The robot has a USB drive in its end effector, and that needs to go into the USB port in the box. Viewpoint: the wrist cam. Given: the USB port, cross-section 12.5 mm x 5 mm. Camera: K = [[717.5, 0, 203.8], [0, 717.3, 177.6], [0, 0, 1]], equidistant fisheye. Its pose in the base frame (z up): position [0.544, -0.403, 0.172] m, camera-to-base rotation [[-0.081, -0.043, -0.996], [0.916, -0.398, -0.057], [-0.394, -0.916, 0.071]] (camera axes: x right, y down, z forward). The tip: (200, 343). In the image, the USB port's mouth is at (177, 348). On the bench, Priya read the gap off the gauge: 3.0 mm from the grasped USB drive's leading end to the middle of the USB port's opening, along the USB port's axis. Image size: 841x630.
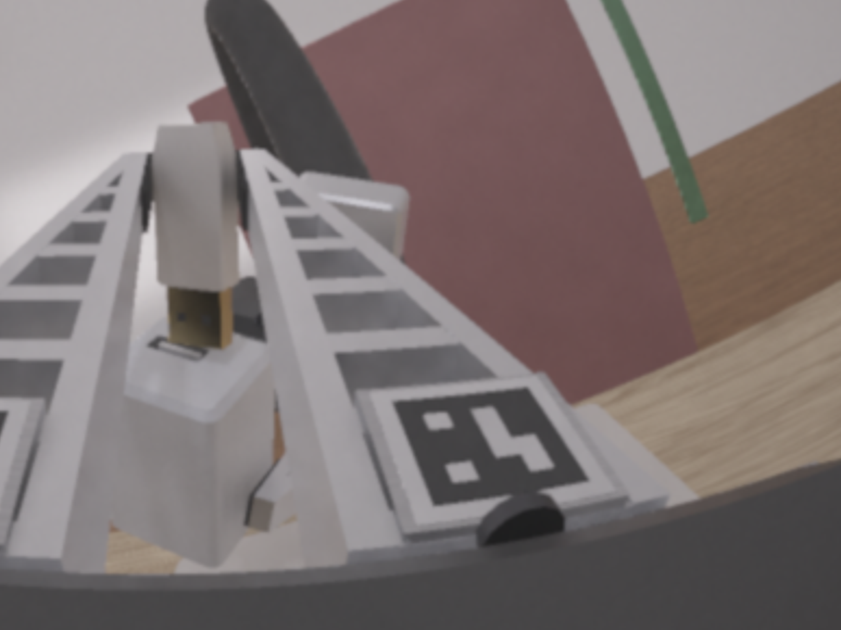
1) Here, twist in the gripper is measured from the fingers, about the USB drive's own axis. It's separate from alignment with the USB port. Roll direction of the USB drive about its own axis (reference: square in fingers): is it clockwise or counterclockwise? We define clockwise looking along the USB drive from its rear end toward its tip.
Clockwise
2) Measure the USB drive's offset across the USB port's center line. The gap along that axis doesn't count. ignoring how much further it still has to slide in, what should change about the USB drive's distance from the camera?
make it farther
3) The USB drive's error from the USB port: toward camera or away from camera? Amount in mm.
Toward camera, 3.1 mm.
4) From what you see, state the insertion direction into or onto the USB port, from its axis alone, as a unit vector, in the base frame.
[-0.38, -0.37, -0.85]
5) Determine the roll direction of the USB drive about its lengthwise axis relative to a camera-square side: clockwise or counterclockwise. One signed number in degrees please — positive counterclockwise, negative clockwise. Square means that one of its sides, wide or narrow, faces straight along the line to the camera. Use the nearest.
-29
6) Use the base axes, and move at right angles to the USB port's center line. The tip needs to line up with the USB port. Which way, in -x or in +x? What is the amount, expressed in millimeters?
2.4 mm -x
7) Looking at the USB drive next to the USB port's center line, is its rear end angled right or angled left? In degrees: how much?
0 degrees
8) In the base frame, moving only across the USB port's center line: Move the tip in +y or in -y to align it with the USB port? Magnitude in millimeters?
4.1 mm -y
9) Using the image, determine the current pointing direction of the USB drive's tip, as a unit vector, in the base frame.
[-0.15, -0.37, -0.92]
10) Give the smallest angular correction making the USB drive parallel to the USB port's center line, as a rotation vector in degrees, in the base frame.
[-2, 13, -5]
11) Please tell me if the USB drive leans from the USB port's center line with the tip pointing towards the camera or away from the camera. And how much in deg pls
14 degrees towards
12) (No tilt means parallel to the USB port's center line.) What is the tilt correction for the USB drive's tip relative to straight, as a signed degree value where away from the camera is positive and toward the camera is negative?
+14°
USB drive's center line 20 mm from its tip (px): (196, 242)
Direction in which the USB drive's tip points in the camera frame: [0.04, 0.99, 0.10]
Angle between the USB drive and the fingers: 103 degrees
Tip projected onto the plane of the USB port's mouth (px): (201, 356)
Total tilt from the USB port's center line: 14 degrees
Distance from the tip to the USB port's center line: 5.6 mm
